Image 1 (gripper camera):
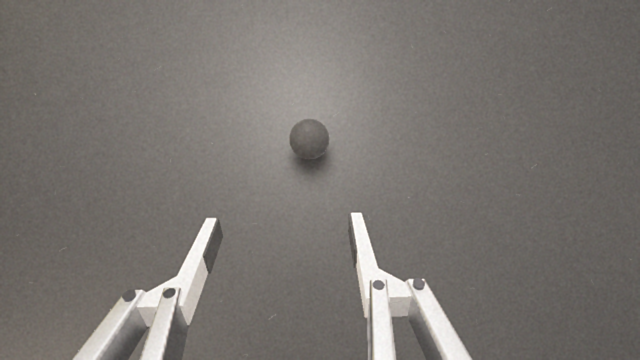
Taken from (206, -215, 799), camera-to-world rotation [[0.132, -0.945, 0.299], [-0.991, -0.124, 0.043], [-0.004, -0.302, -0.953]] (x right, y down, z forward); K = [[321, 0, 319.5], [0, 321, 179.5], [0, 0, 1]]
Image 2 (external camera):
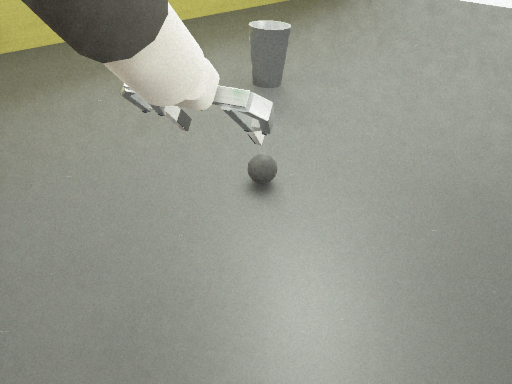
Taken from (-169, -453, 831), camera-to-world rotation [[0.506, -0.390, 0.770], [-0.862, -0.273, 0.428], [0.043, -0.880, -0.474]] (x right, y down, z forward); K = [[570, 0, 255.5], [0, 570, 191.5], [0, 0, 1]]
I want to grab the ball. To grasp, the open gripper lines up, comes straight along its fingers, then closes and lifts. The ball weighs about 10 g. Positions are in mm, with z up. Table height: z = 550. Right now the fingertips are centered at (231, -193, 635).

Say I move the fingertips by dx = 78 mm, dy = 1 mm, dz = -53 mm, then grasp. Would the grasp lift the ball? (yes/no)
no
